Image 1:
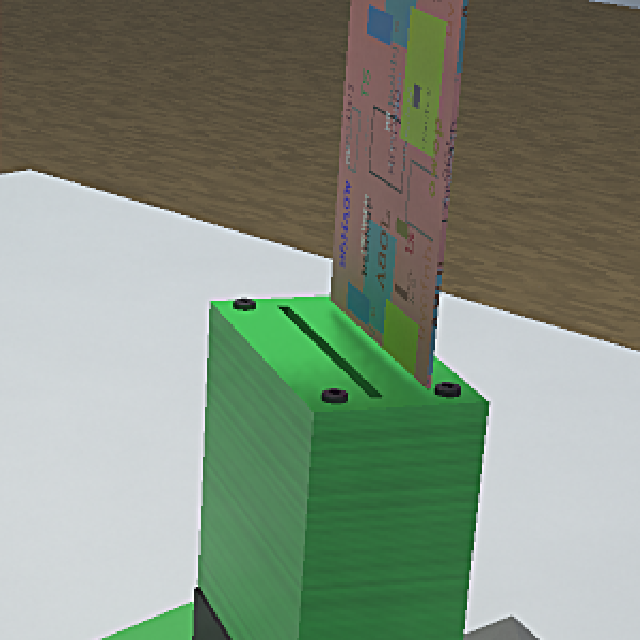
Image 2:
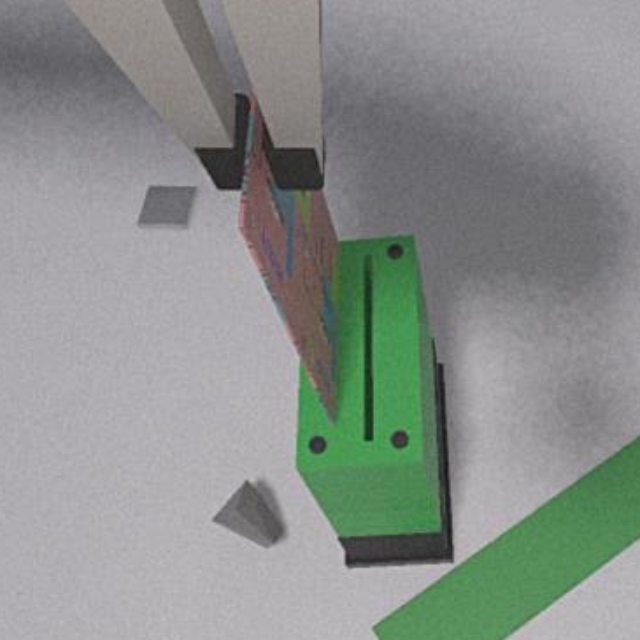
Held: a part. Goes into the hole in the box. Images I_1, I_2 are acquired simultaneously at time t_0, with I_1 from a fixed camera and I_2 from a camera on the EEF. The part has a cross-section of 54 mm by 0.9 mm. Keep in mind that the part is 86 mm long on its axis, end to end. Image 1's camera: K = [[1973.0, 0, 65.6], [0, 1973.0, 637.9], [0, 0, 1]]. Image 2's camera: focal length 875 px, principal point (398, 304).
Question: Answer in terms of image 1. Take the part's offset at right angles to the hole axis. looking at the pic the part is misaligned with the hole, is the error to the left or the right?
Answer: to the right
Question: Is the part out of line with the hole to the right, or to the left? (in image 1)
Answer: right
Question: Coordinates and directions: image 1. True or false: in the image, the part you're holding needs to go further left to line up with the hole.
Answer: True
